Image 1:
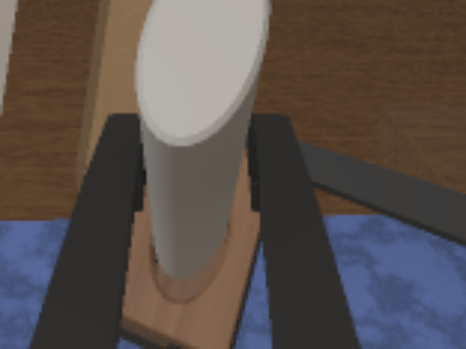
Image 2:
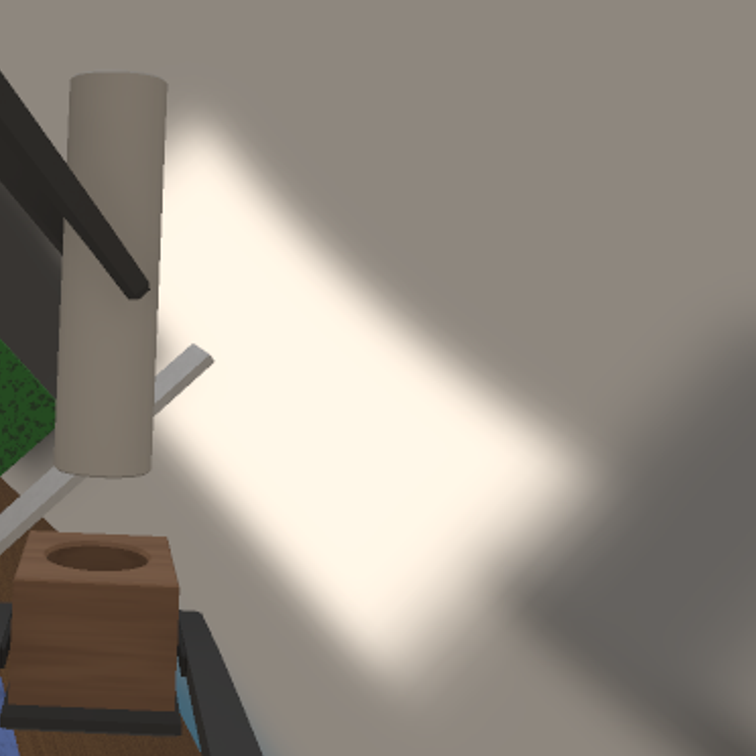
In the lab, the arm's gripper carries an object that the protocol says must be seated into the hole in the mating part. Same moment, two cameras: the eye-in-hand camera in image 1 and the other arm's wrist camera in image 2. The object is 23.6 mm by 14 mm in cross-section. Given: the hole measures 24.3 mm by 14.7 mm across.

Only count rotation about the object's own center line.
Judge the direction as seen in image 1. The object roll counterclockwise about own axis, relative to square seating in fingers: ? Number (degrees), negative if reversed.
-19
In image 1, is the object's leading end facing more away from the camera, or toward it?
away
